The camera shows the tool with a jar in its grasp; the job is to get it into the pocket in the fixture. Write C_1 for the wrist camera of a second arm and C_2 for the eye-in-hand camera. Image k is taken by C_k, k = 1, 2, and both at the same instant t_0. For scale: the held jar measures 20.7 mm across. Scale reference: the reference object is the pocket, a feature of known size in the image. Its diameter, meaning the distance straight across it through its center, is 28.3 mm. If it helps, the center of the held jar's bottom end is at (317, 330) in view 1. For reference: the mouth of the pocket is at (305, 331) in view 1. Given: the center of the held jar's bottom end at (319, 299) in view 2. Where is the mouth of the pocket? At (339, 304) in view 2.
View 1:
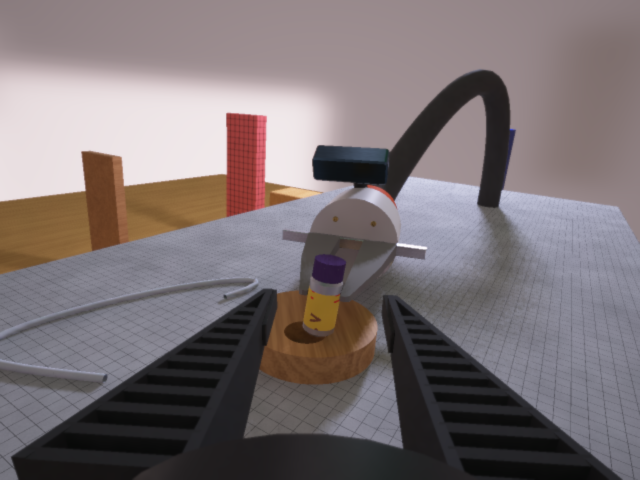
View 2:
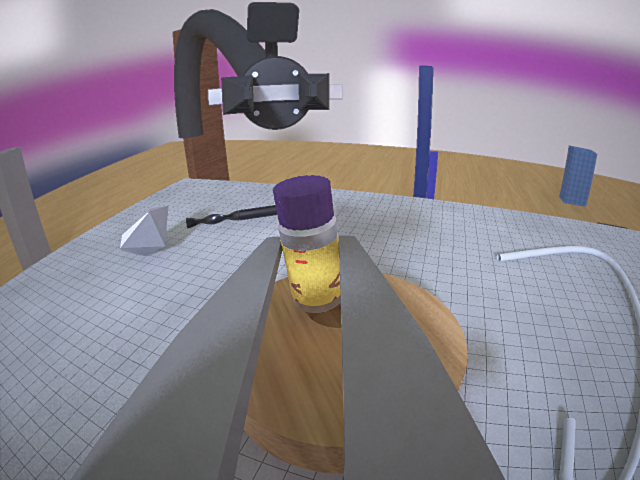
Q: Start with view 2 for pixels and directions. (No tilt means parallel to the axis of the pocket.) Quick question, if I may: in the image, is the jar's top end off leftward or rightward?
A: It is off 5° leftward.
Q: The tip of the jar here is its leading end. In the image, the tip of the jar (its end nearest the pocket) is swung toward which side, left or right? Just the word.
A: right
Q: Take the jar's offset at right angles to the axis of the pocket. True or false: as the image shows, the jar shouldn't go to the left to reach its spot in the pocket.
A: True
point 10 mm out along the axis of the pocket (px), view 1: (306, 318)
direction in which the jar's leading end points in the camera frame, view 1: [-0.16, 0.95, 0.28]
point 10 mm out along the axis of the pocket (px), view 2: (339, 285)
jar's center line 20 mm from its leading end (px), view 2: (312, 258)
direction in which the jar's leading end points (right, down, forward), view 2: [0.12, 0.86, 0.49]
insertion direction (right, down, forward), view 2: [0.03, 0.89, 0.46]
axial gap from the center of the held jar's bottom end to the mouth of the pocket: 2.9 mm
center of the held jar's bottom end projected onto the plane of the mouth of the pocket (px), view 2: (319, 305)
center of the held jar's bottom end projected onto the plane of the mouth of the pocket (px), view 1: (317, 334)
